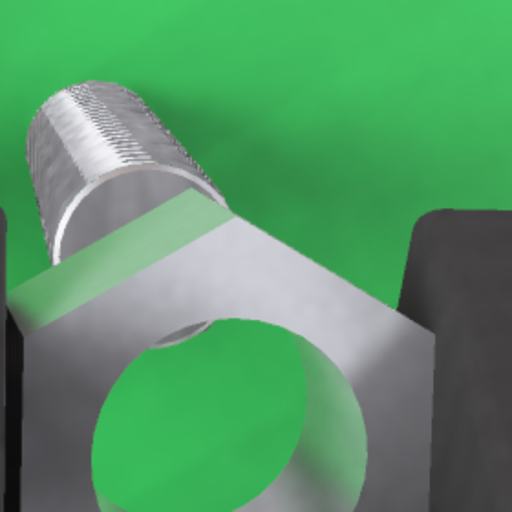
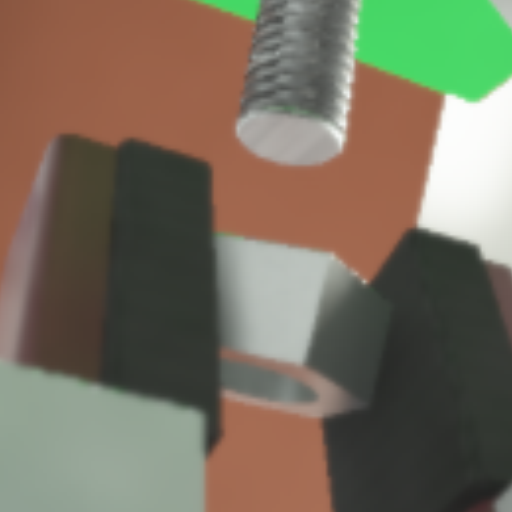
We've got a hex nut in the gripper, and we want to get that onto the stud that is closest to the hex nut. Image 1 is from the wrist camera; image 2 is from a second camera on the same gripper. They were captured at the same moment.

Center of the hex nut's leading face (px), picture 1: (184, 400)
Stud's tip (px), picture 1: (148, 257)
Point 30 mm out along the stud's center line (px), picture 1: (219, 401)
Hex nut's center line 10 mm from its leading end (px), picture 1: (229, 455)
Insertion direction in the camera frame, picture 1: [-0.01, -0.11, 0.99]
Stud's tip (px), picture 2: (289, 140)
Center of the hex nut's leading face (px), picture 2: (278, 280)
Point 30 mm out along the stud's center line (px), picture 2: (241, 418)
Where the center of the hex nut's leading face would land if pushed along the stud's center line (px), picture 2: (302, 125)
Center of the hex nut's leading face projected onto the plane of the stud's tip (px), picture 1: (150, 320)
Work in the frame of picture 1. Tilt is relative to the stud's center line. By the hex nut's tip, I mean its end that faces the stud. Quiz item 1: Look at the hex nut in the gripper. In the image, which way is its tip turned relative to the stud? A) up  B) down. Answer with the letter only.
B
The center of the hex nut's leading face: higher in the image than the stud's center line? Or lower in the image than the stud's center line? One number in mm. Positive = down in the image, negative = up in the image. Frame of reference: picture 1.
3.9
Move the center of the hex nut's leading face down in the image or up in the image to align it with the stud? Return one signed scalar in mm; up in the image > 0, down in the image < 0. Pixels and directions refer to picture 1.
3.9
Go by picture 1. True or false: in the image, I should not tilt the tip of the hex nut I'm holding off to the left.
True
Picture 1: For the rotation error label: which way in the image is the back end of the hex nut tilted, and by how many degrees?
Right, 4.6°
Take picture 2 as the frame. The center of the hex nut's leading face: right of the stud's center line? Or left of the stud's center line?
Right
